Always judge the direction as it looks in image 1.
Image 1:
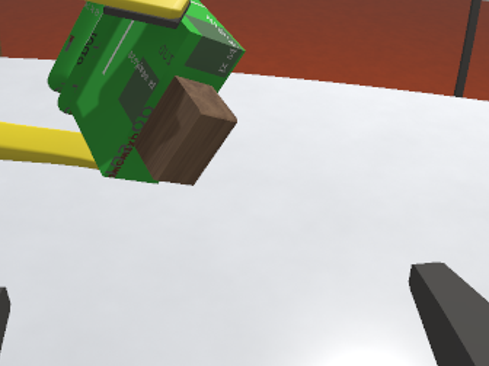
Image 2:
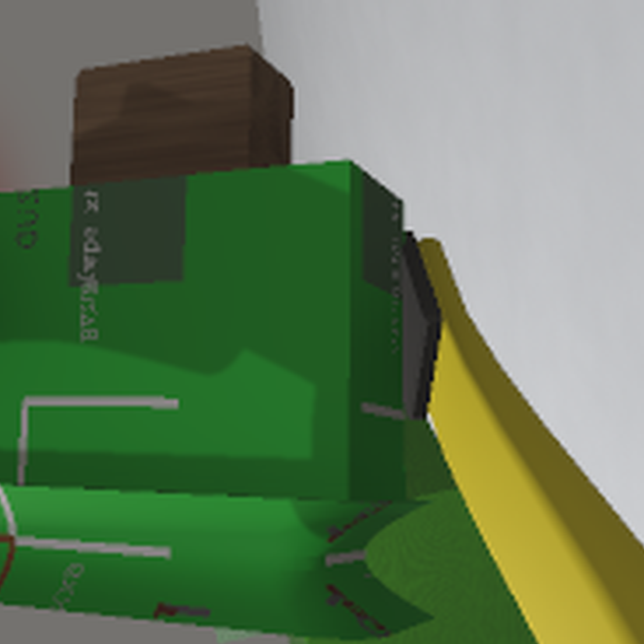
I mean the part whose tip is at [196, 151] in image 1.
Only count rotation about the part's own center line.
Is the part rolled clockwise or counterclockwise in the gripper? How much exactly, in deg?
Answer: Clockwise, 27.2°
